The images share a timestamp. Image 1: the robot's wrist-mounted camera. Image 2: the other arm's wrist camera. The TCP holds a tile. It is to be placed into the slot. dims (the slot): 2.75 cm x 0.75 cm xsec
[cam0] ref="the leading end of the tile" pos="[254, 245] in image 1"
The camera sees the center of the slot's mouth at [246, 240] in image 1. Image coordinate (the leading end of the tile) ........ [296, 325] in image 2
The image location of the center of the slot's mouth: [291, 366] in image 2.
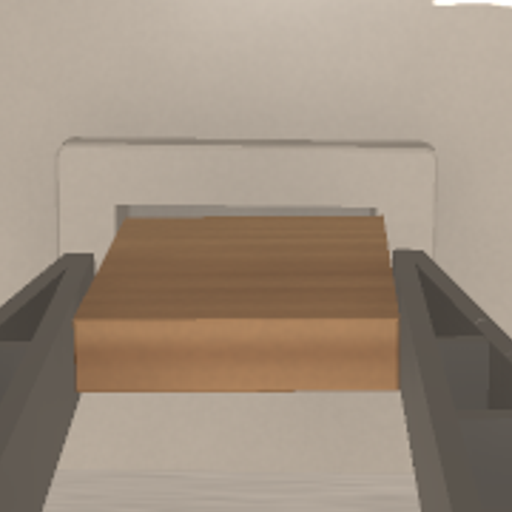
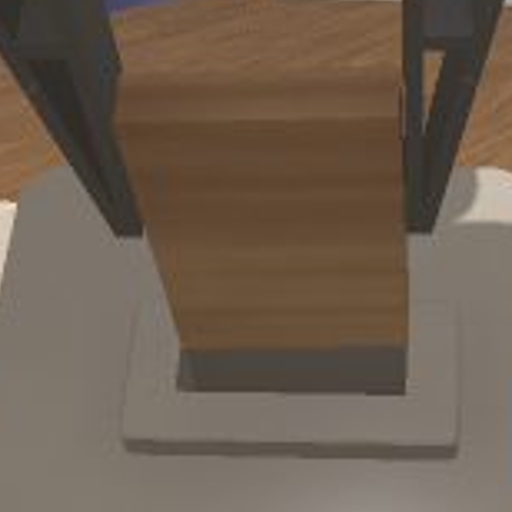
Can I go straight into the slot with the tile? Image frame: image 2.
Not yet. Shift the tile 1 mm to the left and 1 mm nearer to the camera. Then slide it straight in.
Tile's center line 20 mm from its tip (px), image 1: [246, 294]
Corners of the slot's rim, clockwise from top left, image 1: [115, 204], [377, 207], [375, 276], [116, 273]
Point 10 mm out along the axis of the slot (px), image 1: [243, 262]
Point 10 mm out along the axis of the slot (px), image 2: [285, 321]
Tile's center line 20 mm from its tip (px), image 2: [278, 222]
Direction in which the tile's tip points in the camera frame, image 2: [0.07, 0.52, 0.85]
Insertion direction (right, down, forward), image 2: [0.05, 0.53, 0.85]
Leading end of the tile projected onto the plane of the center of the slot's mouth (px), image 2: [300, 358]
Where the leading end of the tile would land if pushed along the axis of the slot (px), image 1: [256, 230]
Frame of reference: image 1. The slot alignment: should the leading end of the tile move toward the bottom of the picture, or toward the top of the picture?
Down
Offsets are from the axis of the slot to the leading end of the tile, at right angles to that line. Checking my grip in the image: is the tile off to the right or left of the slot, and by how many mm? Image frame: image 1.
Right, 1 mm
